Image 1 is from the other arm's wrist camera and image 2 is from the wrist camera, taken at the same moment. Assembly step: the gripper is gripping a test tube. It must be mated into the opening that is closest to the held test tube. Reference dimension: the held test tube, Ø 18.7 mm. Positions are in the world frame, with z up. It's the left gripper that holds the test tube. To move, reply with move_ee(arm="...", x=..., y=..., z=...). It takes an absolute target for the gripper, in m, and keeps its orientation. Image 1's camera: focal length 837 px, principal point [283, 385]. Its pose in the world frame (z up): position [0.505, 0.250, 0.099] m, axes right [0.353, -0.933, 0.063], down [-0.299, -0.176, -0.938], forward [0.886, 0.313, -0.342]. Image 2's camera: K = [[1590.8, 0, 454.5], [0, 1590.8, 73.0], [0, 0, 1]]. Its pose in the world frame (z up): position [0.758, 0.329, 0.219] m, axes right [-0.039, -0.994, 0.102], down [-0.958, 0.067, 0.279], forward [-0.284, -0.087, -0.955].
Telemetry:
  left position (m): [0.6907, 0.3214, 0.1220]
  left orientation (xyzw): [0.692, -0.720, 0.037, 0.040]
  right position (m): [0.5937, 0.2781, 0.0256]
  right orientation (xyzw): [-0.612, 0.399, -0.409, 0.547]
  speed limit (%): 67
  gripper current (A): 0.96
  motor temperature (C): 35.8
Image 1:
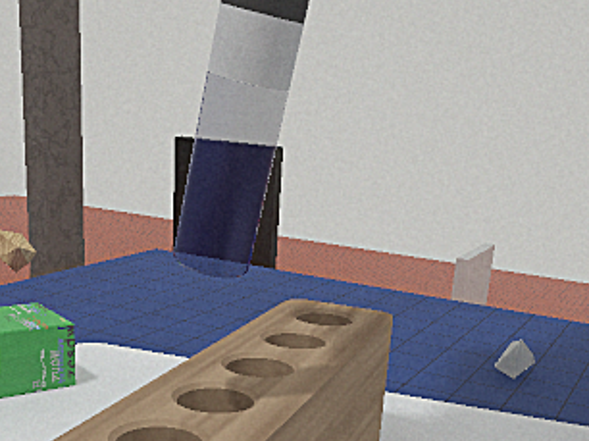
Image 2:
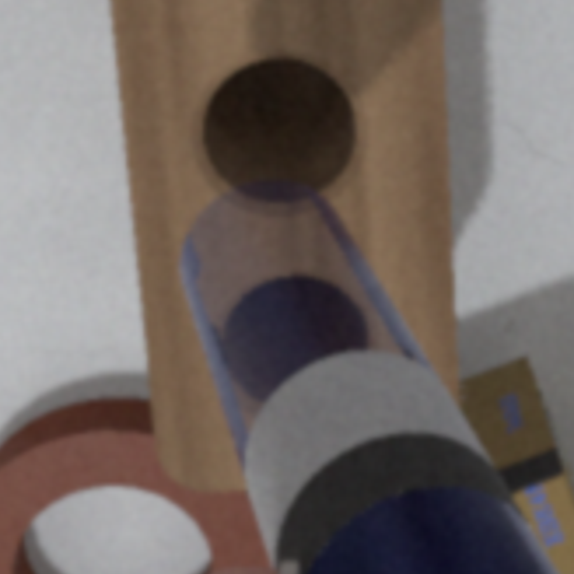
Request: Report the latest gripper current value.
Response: 0.96 A
